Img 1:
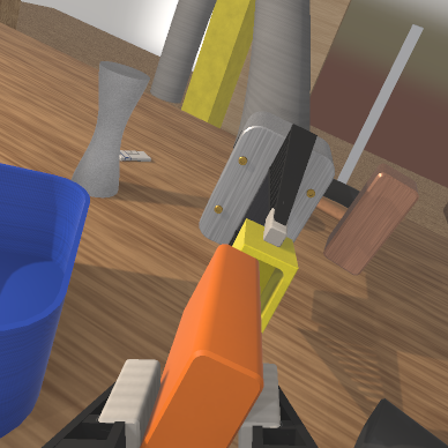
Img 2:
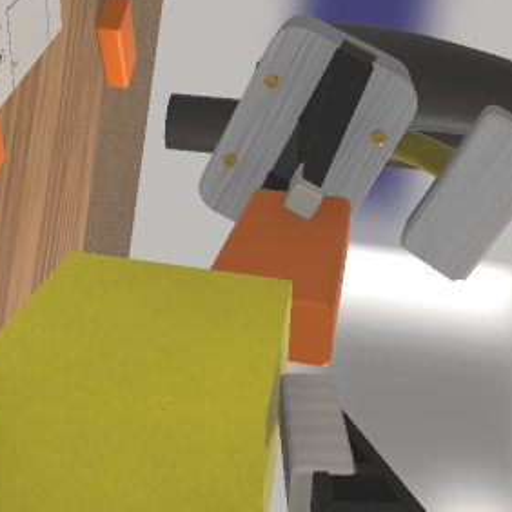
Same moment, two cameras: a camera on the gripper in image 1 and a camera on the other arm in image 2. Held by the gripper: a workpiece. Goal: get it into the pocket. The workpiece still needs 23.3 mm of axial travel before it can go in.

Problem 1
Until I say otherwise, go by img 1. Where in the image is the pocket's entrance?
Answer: (249, 296)

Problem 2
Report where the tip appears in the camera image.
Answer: (221, 288)

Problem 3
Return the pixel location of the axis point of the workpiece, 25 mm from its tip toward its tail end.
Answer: (212, 334)

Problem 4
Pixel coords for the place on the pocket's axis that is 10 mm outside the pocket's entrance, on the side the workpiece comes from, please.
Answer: (249, 311)

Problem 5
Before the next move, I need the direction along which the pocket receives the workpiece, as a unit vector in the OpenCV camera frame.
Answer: [0.01, -0.21, 0.98]

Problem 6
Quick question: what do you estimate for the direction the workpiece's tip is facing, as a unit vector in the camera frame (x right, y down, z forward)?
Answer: [-0.01, -0.16, 0.99]

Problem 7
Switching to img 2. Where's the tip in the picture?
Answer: (261, 328)

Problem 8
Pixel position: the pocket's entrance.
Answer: (178, 326)

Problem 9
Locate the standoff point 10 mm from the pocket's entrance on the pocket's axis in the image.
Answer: (193, 292)

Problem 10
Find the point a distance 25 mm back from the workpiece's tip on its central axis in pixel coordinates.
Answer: (282, 266)

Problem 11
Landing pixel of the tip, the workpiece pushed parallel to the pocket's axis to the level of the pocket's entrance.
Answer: (240, 413)

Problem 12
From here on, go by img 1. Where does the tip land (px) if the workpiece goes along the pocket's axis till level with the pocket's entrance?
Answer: (227, 256)

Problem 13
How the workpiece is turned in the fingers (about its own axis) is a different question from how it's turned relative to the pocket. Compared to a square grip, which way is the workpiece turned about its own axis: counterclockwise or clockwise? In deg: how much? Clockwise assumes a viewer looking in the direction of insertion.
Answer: 25.9 degrees clockwise

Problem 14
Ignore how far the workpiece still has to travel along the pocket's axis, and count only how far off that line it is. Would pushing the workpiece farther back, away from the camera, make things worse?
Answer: No

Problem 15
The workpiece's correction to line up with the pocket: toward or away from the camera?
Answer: Away

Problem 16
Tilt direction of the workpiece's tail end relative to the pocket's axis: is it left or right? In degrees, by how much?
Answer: 0.6 degrees right

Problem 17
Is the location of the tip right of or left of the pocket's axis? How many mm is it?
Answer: 9.9 mm left

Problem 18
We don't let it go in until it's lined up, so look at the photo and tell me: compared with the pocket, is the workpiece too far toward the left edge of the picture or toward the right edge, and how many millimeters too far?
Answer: Toward the left edge, 9.9 mm

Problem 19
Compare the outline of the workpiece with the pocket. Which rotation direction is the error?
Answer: Clockwise

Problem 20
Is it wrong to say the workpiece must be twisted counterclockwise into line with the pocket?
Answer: No

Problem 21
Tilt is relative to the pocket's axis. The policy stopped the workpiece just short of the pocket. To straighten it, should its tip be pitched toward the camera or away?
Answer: Its tip should be pitched toward the camera.
